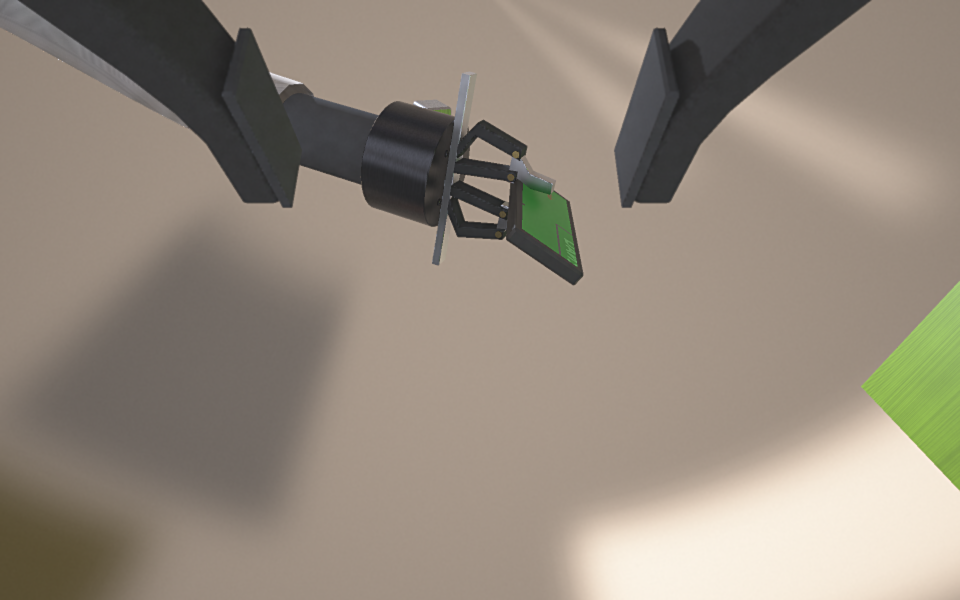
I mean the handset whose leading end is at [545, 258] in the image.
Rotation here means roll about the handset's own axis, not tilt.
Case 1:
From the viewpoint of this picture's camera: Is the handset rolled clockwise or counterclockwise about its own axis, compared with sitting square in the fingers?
Clockwise
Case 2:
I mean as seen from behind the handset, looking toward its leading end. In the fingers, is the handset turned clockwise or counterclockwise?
Counterclockwise
